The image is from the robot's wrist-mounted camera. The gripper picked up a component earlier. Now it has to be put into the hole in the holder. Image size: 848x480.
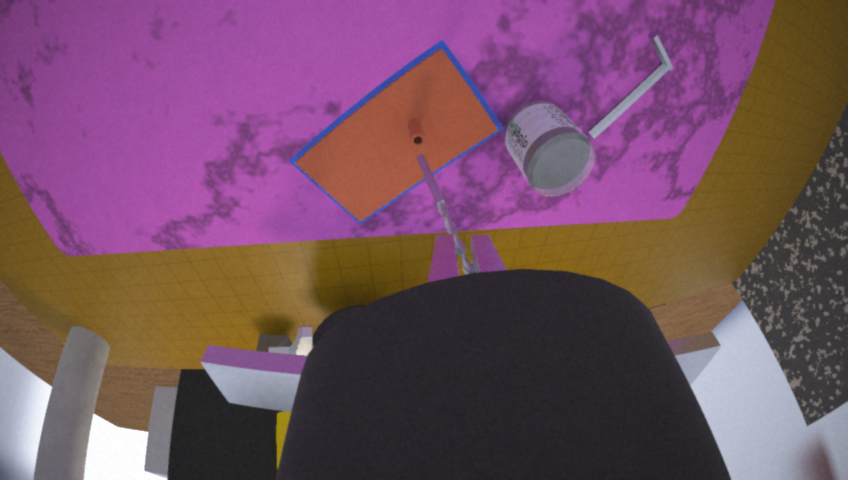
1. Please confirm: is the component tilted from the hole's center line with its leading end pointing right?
no

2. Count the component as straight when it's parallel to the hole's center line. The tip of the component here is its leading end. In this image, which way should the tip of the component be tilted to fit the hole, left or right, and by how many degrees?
Right, 8 degrees

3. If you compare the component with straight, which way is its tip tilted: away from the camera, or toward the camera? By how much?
Toward the camera, 13 degrees

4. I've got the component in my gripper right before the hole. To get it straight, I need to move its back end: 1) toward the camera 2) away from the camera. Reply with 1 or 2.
1
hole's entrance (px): (418, 140)
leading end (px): (420, 156)
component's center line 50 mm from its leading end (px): (460, 250)
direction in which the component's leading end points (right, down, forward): [-0.27, -0.76, 0.59]
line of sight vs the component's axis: 42°
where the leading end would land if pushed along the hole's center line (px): (418, 147)
